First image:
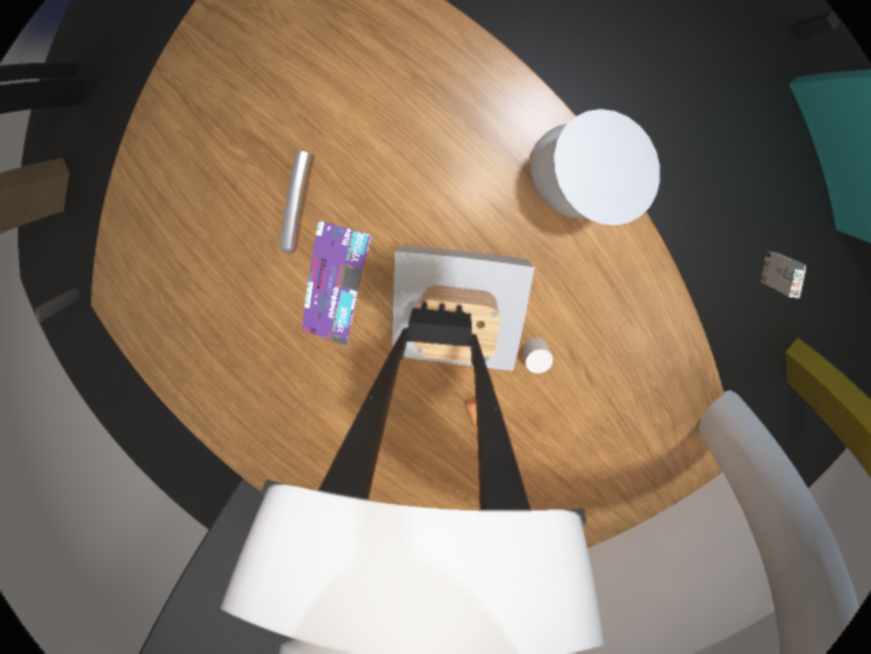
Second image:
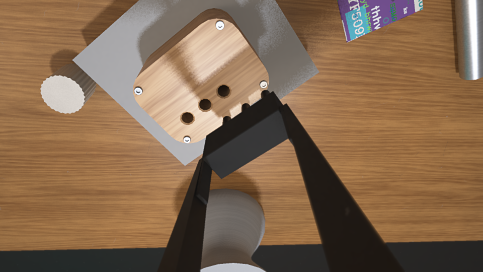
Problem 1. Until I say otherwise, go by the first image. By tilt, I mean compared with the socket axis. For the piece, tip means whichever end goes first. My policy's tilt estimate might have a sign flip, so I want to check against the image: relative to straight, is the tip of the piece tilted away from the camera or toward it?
The tip is tilted toward the camera.
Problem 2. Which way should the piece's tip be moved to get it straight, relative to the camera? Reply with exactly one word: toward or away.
away
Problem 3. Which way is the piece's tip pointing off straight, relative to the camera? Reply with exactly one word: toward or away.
toward
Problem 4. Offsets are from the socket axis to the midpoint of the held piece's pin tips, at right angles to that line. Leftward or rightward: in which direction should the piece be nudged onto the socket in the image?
Rightward
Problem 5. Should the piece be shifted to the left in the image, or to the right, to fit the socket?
It should be shifted to the right.
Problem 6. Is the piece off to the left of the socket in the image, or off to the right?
It's off to the left.
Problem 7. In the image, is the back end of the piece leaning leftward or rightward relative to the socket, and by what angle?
Rightward, 4°
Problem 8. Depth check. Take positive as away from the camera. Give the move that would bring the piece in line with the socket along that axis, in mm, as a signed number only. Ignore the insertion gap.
+11.5
